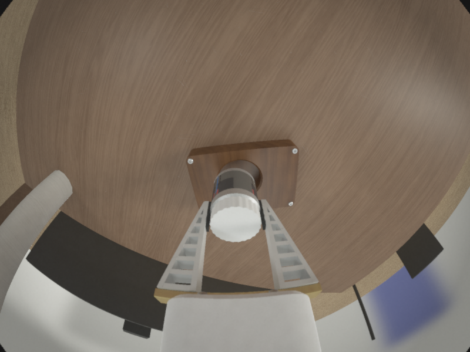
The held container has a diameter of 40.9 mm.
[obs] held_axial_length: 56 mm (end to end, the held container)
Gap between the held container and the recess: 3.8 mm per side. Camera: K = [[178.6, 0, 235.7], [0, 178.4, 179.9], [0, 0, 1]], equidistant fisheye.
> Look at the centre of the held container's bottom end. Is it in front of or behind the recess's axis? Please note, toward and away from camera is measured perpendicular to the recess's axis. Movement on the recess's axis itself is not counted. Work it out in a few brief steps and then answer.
Leading end at x=234, y=185, recess at x=239, y=180
Gap along the axis ≈ 21.6 mm
Pushed straight in, it lands at x=234, y=174
Its miss has a component of 6.3 px toward the viewer
Scale that way ≈ 0.77 px/mm
Offset = 6.3 / 0.77 = 8.2 mm
Answer: in front
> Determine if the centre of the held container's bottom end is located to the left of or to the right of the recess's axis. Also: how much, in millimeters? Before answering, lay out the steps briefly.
Leading end at x=234, y=185, recess at x=239, y=180
Gap along the axis ≈ 21.6 mm
Pushed straight in, it lands at x=234, y=174
Its miss has a component of 5.3 px to the left
Scale that way ≈ 0.89 px/mm
Offset = 5.3 / 0.89 = 6.0 mm
Answer: 6.0 mm left
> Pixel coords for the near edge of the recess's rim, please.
x=238, y=161
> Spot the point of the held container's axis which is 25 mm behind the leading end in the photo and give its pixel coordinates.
x=234, y=200
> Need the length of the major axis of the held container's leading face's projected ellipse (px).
37
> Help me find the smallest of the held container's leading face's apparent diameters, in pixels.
30
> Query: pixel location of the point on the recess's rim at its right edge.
x=261, y=179
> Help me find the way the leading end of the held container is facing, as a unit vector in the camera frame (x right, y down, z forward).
[-0.03, -0.53, 0.85]
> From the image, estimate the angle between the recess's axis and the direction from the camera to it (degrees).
32
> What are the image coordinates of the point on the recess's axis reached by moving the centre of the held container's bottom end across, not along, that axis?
x=240, y=191
